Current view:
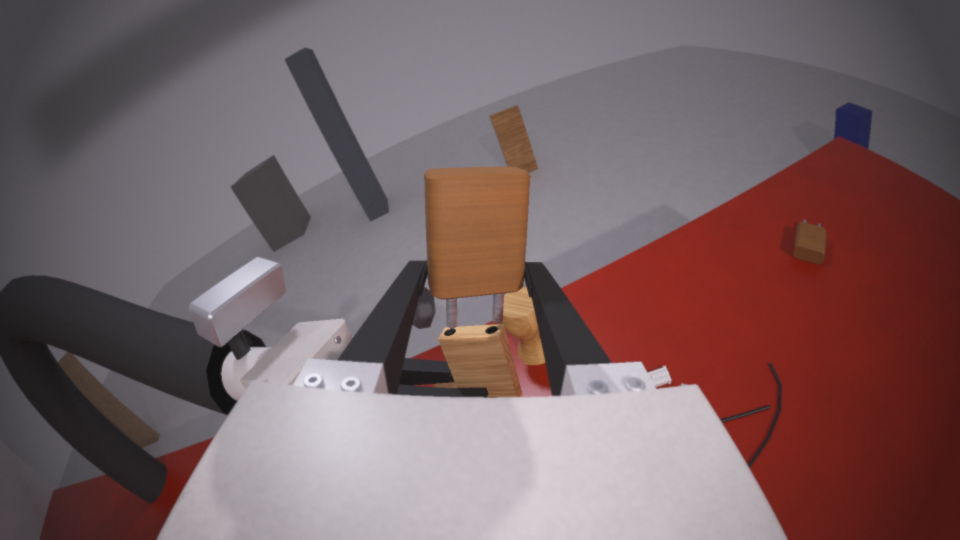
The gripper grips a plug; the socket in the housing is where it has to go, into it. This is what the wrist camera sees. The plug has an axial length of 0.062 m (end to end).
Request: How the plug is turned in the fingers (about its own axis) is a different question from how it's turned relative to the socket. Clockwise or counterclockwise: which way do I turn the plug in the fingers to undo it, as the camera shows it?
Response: clockwise
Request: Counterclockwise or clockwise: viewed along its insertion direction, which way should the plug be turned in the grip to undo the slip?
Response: It should be turned clockwise in the grip.
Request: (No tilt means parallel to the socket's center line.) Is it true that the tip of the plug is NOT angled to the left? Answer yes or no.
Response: no
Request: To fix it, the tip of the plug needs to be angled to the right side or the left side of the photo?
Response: It needs to be angled to the right side.
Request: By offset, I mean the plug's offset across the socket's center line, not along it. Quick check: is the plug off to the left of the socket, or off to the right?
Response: It's off to the right.
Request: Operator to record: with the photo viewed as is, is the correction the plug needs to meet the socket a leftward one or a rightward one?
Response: Leftward
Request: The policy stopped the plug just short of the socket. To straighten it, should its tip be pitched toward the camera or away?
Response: Its tip should be pitched toward the camera.
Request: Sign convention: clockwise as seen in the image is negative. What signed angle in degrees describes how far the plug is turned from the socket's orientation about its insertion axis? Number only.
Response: 29
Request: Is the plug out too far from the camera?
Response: No
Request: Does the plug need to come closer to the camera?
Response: No.
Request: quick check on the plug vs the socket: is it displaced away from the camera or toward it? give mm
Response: toward the camera, 3 mm
